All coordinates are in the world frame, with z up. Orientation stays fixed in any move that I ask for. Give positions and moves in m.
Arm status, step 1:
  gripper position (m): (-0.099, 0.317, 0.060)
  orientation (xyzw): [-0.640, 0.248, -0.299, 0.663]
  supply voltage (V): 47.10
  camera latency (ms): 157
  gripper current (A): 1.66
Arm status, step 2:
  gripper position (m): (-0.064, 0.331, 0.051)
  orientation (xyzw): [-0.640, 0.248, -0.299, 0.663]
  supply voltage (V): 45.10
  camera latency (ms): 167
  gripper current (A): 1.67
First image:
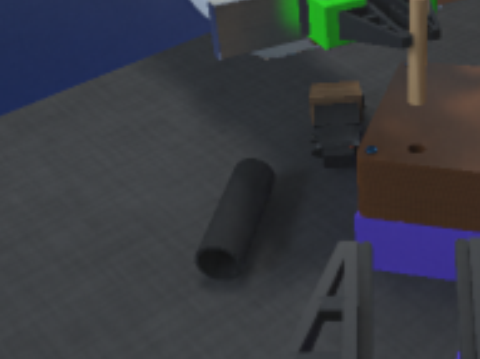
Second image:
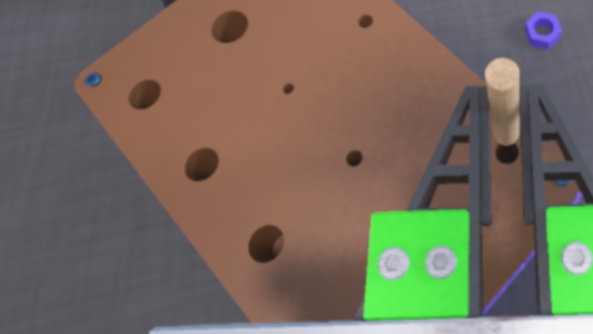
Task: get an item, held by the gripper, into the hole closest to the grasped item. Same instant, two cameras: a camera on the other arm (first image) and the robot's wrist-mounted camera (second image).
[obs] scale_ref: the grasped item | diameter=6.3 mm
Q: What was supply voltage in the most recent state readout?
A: 45.10 V
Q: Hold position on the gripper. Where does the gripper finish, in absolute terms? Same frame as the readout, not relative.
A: (-0.064, 0.331, 0.051)
